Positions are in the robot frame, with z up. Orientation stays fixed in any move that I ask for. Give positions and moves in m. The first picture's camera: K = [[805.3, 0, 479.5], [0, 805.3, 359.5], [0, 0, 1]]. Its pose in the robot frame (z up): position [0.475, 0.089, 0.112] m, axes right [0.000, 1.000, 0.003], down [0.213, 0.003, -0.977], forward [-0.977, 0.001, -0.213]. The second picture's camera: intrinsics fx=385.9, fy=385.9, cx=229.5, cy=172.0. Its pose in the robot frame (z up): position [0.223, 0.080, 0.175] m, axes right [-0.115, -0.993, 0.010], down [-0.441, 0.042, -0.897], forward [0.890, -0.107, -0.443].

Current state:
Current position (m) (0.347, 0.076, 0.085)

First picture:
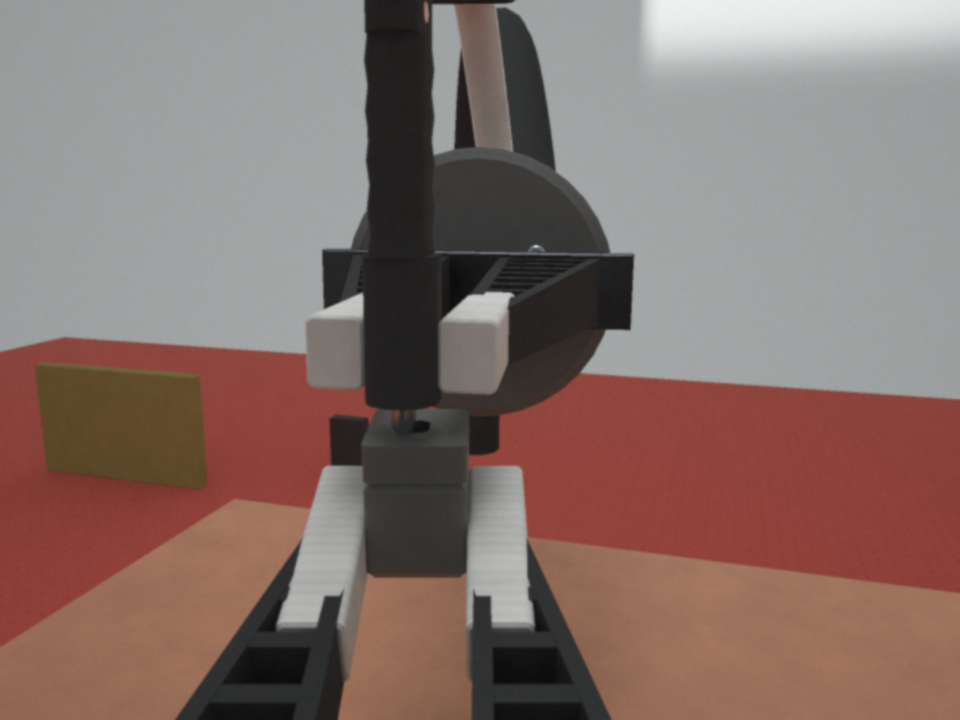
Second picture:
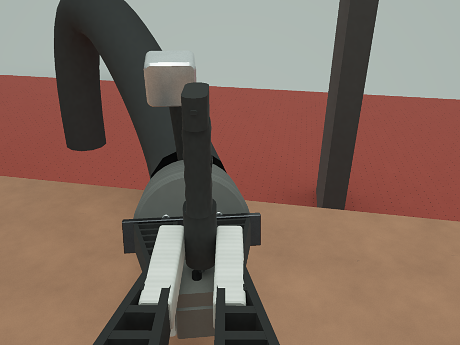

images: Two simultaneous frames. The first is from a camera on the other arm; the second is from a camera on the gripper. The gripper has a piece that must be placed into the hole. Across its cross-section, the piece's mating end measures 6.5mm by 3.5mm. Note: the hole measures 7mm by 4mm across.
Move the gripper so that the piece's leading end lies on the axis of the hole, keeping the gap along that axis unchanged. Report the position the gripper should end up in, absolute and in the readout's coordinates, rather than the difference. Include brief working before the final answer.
Now at (0.347, 0.076, 0.085)
Move by (-0.003, 0.002, 0.000)
x: 0.347 - 0.003 = 0.344
y: 0.076 + 0.002 = 0.078
z: 0.085 + 0.000 = 0.085
Answer: (0.344, 0.078, 0.085)
